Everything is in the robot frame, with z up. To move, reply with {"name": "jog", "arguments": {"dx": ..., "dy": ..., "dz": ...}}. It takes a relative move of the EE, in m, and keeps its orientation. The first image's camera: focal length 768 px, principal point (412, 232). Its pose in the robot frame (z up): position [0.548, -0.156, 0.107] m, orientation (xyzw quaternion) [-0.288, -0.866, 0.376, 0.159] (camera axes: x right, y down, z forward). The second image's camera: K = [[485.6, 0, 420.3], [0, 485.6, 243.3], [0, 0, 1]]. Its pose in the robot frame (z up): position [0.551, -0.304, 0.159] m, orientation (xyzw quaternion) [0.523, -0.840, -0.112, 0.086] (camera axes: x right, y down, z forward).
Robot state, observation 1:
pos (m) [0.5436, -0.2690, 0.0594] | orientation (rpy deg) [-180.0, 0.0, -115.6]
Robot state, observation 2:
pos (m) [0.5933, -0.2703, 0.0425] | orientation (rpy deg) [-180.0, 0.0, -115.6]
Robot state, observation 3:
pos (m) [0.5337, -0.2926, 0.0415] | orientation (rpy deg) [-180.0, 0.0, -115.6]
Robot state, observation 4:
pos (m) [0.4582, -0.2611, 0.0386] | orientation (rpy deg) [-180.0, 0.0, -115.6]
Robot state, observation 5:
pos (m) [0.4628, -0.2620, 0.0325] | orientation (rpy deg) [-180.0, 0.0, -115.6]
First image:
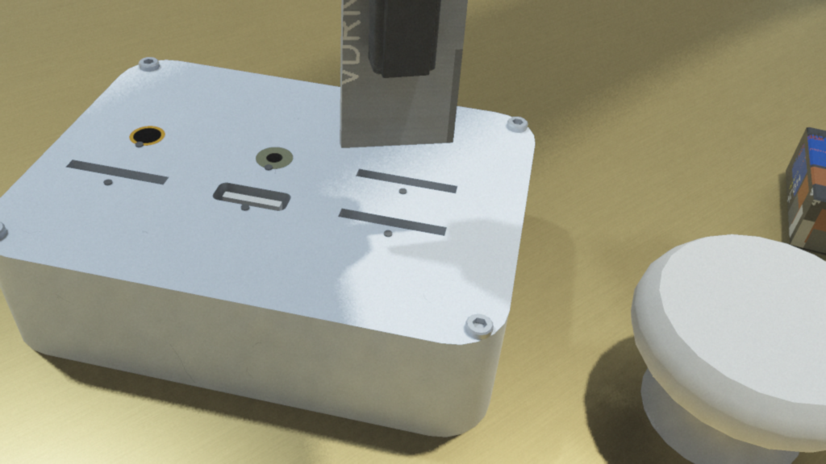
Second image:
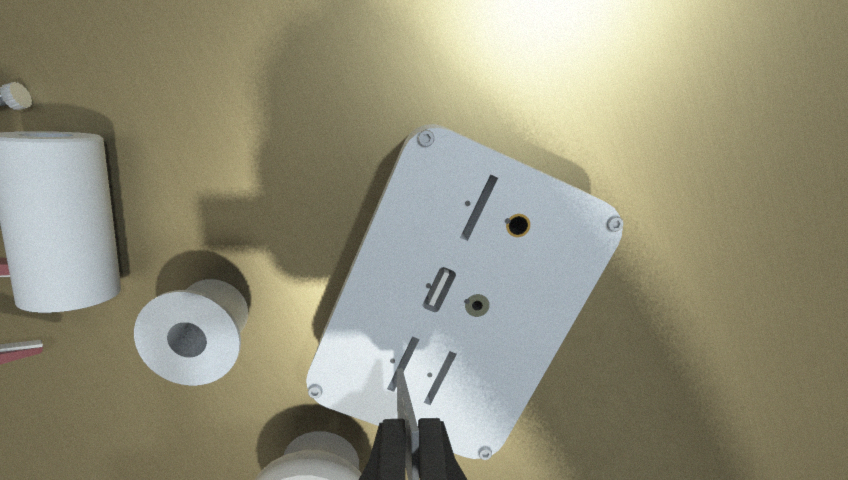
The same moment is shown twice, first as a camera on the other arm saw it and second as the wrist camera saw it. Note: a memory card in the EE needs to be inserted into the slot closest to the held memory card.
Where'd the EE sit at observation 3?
[0.5337, -0.2926, 0.0415]
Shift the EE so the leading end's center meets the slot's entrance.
{"name": "jog", "arguments": {"dx": -0.0005, "dy": -0.0007, "dz": -0.0226}}
